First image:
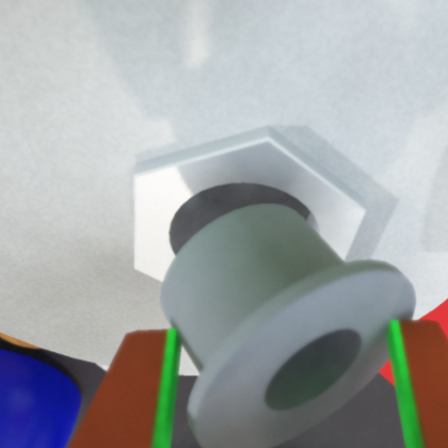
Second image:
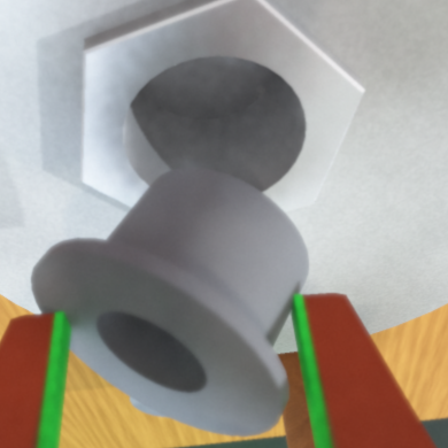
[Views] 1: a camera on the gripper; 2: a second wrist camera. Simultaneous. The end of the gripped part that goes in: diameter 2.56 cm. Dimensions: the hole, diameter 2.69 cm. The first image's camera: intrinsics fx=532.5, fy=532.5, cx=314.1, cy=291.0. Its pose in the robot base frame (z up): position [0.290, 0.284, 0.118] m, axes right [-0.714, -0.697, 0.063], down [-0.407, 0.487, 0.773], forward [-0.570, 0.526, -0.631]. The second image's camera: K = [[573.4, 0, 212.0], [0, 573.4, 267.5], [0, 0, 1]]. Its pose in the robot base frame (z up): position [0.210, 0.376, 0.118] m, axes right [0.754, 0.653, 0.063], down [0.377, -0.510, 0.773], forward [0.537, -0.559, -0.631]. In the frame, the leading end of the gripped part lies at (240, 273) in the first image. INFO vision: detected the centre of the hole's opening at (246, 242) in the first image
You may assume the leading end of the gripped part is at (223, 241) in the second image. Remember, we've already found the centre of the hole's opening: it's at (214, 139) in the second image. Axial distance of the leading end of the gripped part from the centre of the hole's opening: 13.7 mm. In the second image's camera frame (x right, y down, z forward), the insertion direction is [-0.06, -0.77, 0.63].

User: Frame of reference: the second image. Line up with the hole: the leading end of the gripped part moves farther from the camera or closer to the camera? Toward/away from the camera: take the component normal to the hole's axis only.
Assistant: closer
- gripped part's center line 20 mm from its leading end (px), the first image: (313, 369)
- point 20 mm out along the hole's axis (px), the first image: (243, 334)
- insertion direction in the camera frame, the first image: [-0.06, -0.77, 0.63]
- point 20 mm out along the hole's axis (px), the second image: (225, 240)
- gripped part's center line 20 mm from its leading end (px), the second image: (151, 351)
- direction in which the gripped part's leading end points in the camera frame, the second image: [0.45, -0.70, 0.55]
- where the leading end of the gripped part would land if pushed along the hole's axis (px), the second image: (216, 175)
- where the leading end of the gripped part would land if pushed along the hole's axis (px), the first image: (242, 212)
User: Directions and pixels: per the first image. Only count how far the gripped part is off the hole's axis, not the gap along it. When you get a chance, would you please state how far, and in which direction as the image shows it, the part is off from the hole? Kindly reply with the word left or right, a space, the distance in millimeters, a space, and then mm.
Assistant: left 0.7 mm
